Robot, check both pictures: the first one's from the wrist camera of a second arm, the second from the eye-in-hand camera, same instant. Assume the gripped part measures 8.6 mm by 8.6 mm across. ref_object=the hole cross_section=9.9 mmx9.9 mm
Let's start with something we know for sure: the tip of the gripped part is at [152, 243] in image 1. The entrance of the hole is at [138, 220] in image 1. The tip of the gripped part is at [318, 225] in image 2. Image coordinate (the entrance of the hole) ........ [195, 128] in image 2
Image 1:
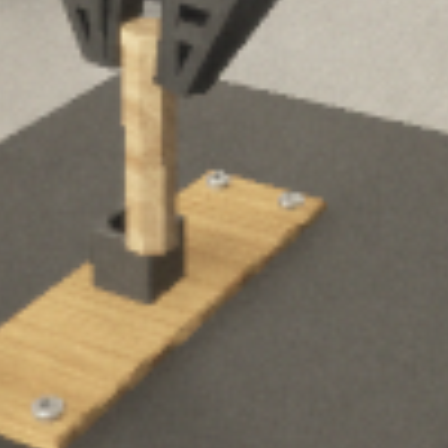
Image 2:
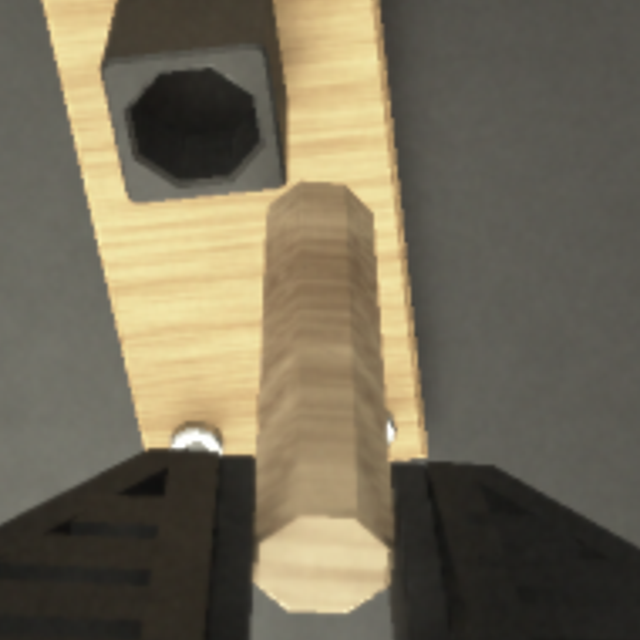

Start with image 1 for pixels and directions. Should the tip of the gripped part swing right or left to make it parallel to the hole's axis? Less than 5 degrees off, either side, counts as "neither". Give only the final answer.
neither
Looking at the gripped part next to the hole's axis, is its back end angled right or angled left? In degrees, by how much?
0.0 degrees
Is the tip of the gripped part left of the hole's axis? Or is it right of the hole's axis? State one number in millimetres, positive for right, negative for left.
2.4
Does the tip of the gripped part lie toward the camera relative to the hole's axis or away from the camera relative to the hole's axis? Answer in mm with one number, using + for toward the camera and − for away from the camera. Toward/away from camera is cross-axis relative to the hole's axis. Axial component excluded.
12.3
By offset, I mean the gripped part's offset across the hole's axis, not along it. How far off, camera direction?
12.3 mm too close to the camera.
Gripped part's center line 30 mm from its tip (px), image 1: [149, 82]
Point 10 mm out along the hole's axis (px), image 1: [137, 171]
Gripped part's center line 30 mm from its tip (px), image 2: [321, 464]
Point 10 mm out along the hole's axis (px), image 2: [187, 191]
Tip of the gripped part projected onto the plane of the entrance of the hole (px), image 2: [318, 212]
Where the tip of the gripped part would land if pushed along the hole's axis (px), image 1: [152, 253]
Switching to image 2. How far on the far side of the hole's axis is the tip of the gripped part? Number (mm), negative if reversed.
7.2
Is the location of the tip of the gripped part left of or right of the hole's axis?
Right
